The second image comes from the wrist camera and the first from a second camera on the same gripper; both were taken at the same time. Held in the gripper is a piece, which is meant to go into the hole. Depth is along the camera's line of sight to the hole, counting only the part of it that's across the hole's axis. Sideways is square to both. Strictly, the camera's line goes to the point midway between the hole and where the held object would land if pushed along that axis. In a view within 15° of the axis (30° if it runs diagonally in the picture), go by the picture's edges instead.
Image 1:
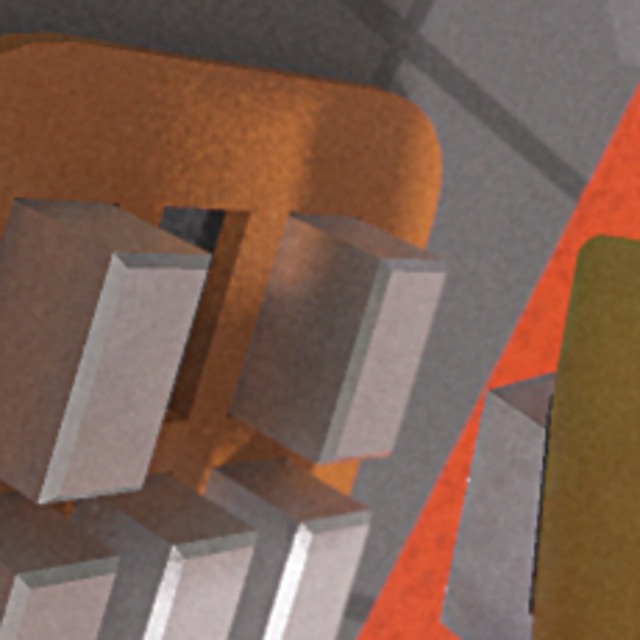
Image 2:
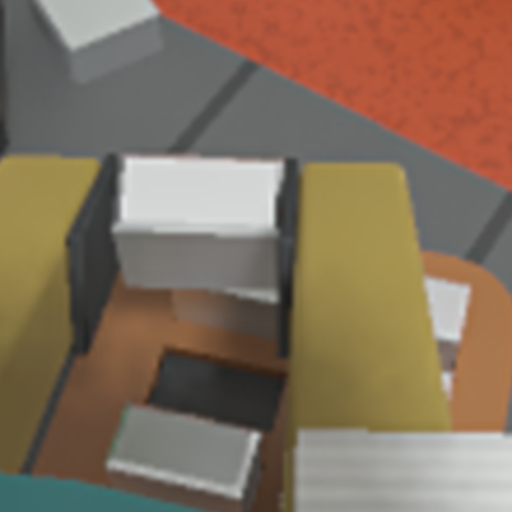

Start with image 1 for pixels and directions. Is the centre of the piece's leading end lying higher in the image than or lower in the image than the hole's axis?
higher
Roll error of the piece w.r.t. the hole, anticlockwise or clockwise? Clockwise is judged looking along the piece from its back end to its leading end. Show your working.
Across its leading end, its midline runs from x=482, y=586 to x=524, y=381
Matched to the hole, that would run from x=464, y=590 to x=542, y=379
So it's rolled about 13° anticlockwise
So: anticlockwise
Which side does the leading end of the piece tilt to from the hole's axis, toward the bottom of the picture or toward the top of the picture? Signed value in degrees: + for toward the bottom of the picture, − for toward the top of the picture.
-6
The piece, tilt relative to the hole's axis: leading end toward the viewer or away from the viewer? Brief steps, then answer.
Leading end at x=503, y=485
10 mm back along its center line: x=588, y=548
If it were straight, that would be at x=600, y=538
The difference has a component of 5.4 px toward the viewer
At about 5.67 px/mm, that's 5.4 / 5.67 = 1.0 mm
Its back end leans asin(1.0 / 10) = 6° that way, so its leading end points away from the viewer
So: away
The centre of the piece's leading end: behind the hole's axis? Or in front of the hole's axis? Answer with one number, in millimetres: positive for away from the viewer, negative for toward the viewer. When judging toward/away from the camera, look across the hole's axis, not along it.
1.5
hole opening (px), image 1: x=176, y=316
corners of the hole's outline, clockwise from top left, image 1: x=164, y=206, x=251, y=210, x=188, y=420, x=97, y=429
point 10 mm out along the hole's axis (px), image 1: x=249, y=356
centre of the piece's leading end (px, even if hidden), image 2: x=204, y=256
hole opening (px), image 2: x=217, y=388
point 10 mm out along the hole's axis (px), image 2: x=213, y=360
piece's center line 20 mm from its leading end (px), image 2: x=199, y=192
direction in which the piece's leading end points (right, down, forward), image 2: [-0.05, 0.42, 0.91]
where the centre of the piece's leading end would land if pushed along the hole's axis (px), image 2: x=219, y=379
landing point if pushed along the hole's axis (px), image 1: x=189, y=316
